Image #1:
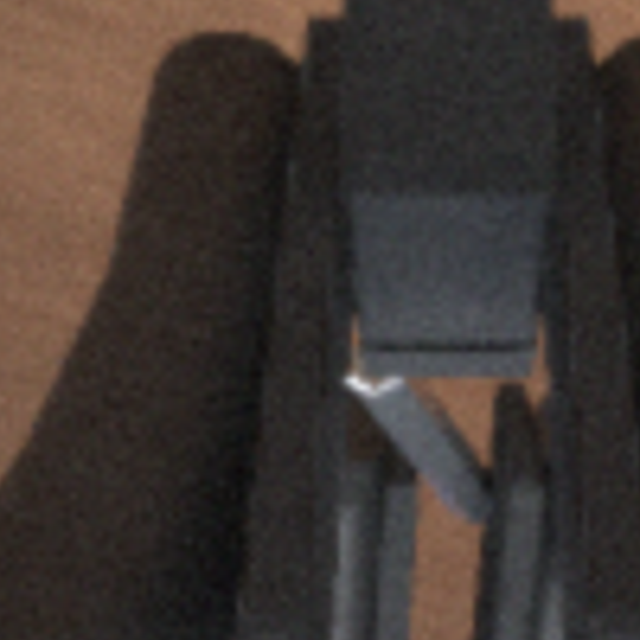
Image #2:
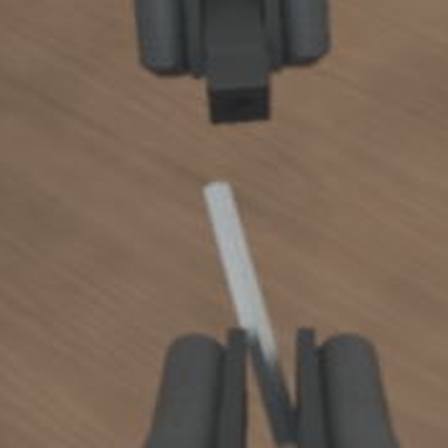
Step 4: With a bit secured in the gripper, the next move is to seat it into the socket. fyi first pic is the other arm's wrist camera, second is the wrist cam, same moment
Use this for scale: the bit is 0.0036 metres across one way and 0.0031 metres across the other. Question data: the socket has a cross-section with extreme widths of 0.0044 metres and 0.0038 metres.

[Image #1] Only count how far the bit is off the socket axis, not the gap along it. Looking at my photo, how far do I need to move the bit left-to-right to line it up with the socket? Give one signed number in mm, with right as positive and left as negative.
+3.9 mm

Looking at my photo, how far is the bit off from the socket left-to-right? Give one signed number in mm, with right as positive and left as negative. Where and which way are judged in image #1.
-3.9 mm

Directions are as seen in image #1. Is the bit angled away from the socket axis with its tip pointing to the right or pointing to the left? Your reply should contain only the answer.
Left

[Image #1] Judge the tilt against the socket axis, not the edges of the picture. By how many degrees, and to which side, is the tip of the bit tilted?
9.9° to the left
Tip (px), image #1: (374, 362)
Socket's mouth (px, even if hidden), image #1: (448, 294)
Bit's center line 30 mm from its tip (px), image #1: (467, 489)
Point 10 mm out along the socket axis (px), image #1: (448, 351)
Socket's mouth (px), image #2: (240, 105)
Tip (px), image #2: (215, 188)
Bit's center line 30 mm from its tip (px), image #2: (281, 416)
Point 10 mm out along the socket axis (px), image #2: (246, 171)
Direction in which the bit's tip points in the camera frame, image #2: [-0.27, -0.81, 0.52]
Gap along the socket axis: 12.0 mm
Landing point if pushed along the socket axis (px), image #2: (210, 107)
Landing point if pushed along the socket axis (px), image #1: (367, 295)

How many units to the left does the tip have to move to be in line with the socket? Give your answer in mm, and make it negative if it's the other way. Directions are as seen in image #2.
-3.9

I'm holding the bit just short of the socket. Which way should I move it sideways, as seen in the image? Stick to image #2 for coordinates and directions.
Right.
